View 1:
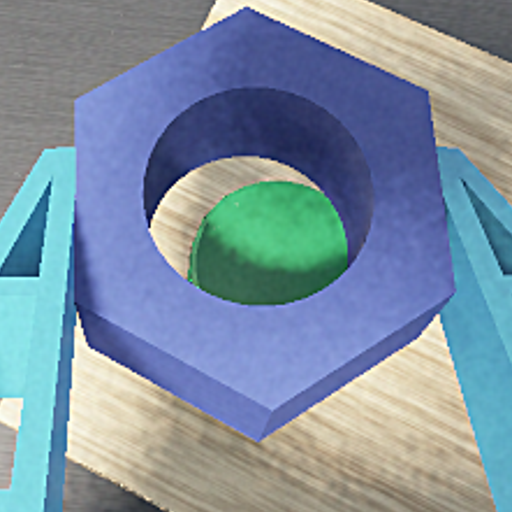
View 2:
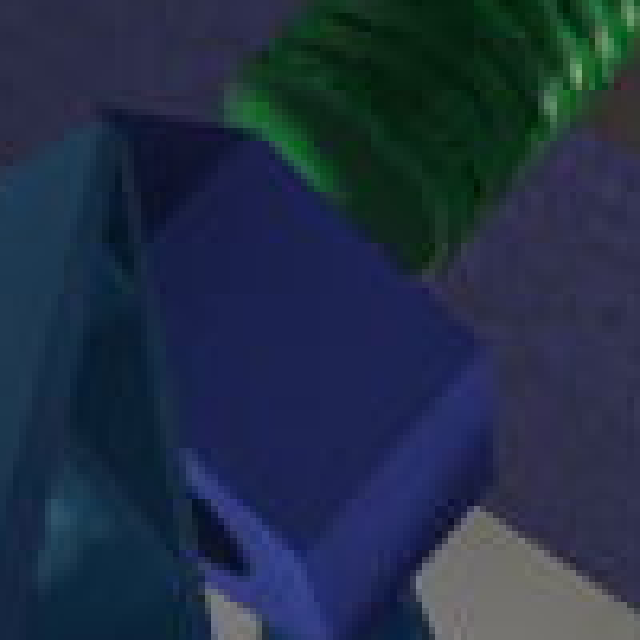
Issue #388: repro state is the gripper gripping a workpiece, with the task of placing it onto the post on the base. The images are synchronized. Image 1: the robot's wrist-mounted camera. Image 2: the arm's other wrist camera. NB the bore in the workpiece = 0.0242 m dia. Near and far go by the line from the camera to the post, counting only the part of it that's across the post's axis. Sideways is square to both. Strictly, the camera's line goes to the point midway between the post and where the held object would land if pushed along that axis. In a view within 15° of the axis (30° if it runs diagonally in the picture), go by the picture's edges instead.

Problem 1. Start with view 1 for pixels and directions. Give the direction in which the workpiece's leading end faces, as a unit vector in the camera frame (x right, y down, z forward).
[0.01, 0.44, 0.90]
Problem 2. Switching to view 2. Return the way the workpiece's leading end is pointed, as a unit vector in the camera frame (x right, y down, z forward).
[0.68, -0.68, 0.27]
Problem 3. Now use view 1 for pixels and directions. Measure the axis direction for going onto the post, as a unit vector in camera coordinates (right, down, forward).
[0.00, 0.40, 0.91]
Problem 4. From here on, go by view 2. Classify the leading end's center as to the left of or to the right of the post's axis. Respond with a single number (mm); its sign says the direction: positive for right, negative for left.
4
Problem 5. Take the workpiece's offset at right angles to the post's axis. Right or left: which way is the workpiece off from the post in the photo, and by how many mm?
Right, 4 mm
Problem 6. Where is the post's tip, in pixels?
(327, 179)
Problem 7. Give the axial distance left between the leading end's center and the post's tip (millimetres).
8 mm
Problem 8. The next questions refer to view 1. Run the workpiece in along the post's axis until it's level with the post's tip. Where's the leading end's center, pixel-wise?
(242, 266)
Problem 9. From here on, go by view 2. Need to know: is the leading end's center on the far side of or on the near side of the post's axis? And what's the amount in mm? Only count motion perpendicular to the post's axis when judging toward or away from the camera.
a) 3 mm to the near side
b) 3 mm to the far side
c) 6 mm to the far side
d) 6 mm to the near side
b
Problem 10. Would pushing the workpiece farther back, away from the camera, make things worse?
Yes
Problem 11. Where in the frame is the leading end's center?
(297, 287)
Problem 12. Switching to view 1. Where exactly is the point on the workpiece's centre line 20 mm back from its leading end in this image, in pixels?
(257, 193)
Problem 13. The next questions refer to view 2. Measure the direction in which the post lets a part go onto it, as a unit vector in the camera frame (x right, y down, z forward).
[0.67, -0.67, 0.31]
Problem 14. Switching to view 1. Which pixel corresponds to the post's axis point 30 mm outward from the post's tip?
(311, 192)
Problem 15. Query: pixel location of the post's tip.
(281, 265)
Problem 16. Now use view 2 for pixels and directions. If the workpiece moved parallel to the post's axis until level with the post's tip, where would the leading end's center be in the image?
(356, 222)
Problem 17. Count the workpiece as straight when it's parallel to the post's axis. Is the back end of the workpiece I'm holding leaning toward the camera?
No.
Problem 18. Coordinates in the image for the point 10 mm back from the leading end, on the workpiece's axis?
(218, 374)
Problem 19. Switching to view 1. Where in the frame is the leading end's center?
(247, 250)
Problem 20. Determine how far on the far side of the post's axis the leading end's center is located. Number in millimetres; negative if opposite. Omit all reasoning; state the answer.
-2
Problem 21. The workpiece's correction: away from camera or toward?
Away from the camera.
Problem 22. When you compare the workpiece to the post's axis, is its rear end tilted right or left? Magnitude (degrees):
left, 2 degrees
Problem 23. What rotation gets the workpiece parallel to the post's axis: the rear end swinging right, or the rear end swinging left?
right
